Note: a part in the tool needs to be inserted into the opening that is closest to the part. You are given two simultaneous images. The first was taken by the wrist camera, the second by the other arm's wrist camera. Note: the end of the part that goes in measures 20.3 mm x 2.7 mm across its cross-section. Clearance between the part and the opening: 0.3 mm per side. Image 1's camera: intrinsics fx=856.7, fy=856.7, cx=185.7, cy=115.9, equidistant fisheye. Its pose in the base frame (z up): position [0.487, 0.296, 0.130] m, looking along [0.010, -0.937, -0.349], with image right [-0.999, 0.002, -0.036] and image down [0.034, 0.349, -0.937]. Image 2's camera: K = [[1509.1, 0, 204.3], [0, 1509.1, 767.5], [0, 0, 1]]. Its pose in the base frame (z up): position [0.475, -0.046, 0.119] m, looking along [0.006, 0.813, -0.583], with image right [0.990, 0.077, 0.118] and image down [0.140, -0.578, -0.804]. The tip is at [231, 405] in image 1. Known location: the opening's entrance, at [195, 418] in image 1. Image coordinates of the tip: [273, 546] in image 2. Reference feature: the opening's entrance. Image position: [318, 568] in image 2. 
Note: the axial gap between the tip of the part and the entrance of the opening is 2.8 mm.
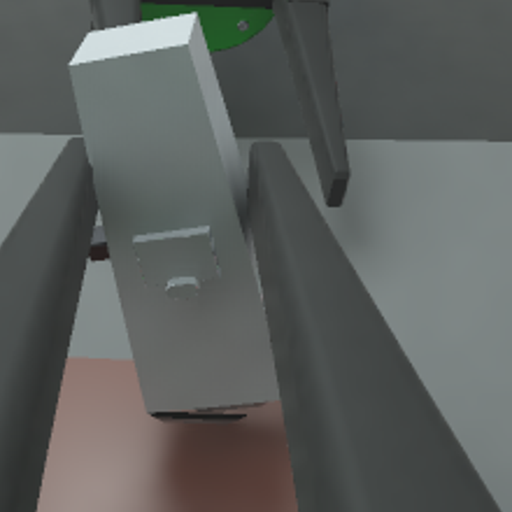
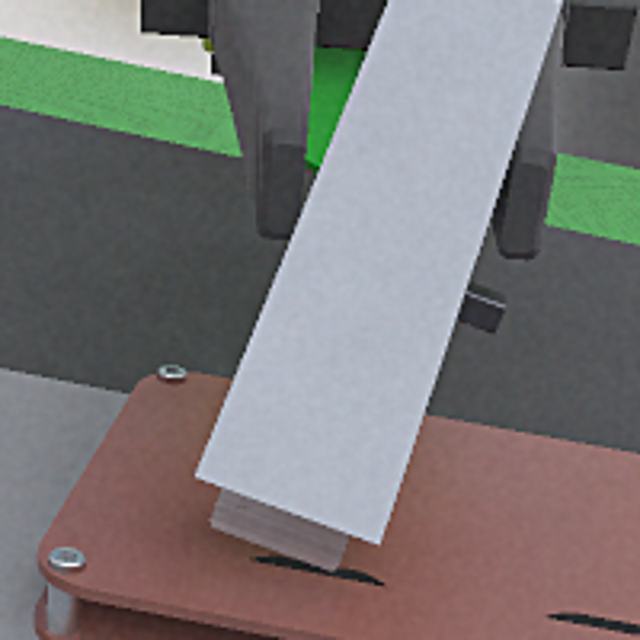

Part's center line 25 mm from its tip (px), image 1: [206, 311]
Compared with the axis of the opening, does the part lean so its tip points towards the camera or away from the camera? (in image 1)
Away
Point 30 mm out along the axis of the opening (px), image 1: [191, 297]
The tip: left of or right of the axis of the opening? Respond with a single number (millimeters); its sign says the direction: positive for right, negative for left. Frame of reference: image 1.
7.3
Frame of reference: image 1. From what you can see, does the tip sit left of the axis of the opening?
No
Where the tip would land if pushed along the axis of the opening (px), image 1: [231, 415]
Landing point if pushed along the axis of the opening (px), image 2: [270, 562]
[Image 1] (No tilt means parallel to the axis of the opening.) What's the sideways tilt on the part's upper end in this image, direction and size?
Left, 10°
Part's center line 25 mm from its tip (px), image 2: [330, 392]
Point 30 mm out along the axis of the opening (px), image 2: [353, 379]
